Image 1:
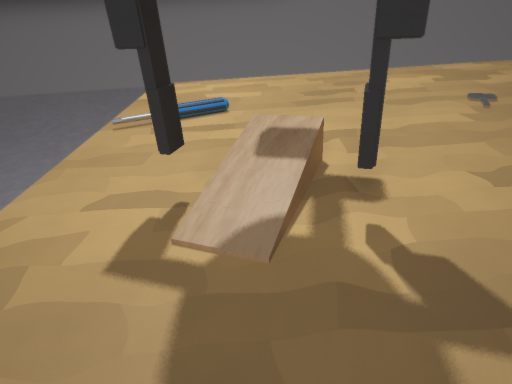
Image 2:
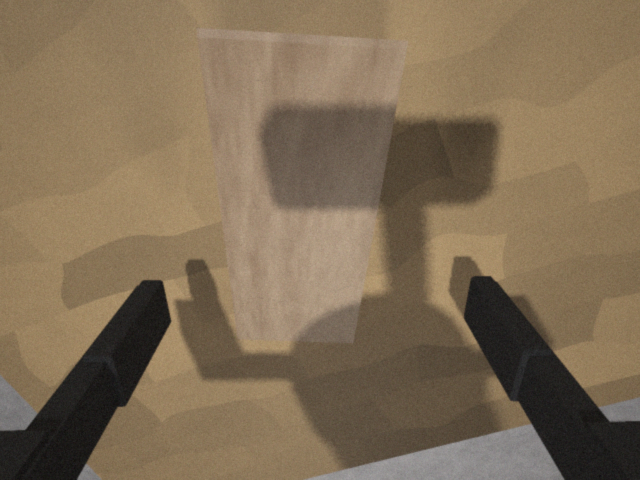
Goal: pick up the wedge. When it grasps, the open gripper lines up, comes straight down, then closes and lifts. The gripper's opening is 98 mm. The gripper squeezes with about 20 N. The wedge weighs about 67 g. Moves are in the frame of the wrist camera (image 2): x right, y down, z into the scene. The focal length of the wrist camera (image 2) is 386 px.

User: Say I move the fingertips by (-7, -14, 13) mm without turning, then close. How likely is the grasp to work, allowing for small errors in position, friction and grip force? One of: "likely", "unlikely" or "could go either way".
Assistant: could go either way

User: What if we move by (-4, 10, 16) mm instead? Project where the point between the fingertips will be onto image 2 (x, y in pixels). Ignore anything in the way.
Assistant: (306, 320)

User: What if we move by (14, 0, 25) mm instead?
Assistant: (353, 289)
